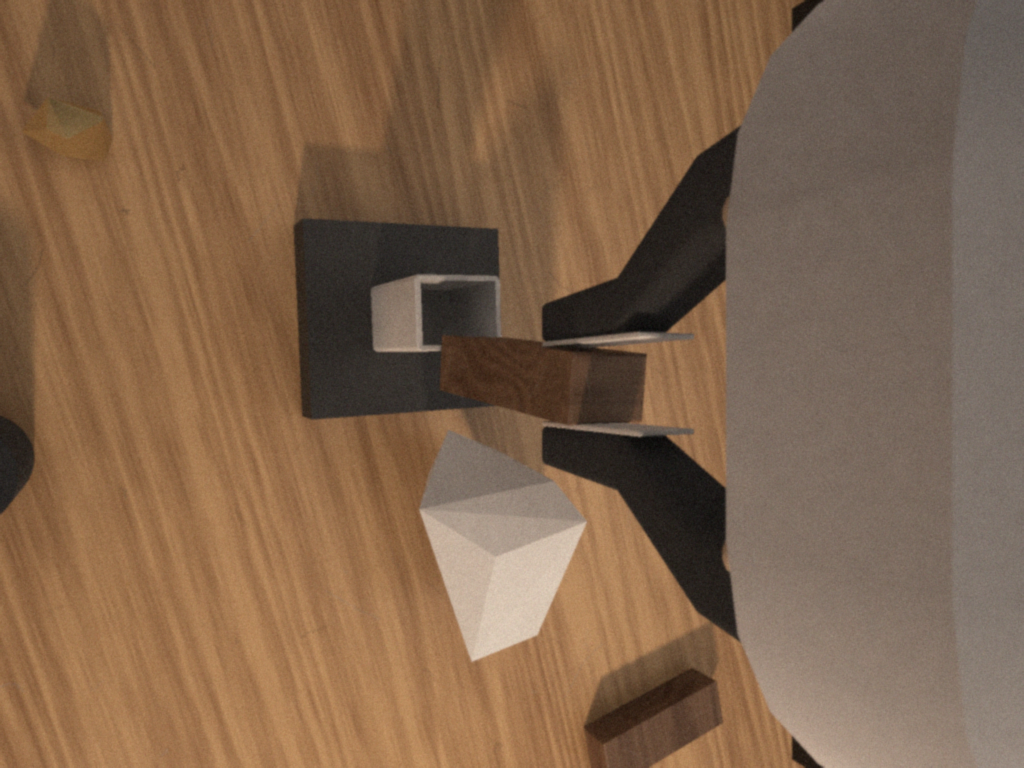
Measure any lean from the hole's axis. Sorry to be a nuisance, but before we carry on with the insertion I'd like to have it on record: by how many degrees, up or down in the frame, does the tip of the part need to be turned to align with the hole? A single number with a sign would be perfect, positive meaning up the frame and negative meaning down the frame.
-5°

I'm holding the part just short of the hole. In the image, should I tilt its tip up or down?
Down

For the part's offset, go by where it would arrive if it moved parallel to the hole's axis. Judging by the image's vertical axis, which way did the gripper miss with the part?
Down

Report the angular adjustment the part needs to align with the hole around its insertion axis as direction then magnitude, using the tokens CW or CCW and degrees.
CCW 3

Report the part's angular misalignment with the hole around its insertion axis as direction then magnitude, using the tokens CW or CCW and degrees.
CW 3

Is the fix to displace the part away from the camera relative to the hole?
No

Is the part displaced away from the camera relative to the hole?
Yes

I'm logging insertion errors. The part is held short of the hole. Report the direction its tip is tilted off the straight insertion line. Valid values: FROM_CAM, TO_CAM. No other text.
TO_CAM

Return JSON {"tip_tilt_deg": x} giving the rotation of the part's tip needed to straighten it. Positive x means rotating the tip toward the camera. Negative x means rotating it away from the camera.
{"tip_tilt_deg": -4}
